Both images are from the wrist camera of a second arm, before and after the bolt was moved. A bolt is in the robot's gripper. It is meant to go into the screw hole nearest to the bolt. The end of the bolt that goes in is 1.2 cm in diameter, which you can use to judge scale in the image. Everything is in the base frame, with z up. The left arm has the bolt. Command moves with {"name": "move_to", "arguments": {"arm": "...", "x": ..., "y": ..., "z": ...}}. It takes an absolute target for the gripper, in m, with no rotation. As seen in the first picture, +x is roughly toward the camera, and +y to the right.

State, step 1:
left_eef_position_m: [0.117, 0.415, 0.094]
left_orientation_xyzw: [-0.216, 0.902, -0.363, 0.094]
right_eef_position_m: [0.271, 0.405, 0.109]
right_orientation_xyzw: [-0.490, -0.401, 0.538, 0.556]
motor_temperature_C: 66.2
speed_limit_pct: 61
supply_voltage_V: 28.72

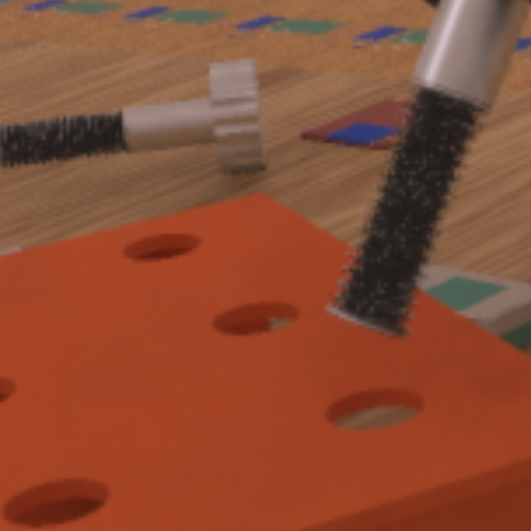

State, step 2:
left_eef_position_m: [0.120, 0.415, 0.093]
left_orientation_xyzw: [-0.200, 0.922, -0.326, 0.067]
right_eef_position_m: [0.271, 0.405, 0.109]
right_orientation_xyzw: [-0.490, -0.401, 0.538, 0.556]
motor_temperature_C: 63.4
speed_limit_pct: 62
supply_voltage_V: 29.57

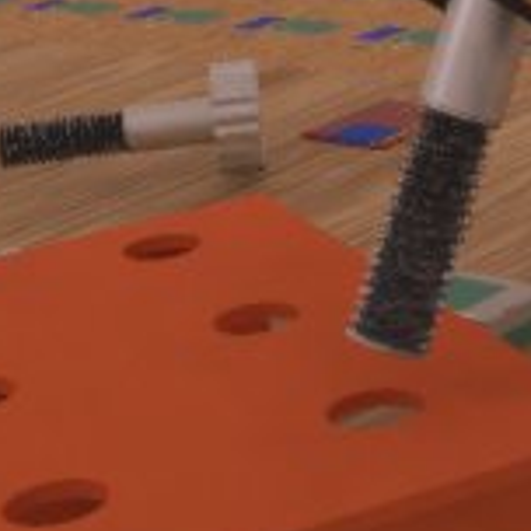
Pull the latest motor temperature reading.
63.4 C
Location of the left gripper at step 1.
[0.117, 0.415, 0.094]
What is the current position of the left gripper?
[0.120, 0.415, 0.093]
